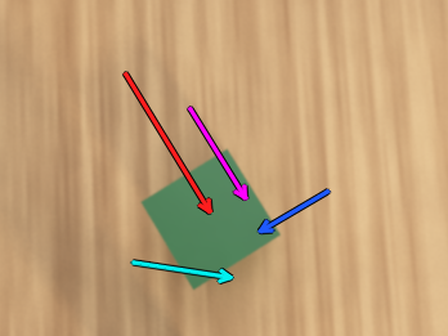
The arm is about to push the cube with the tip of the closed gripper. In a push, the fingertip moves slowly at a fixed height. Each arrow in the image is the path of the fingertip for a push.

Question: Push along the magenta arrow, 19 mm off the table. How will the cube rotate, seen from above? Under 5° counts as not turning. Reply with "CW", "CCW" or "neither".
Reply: CW
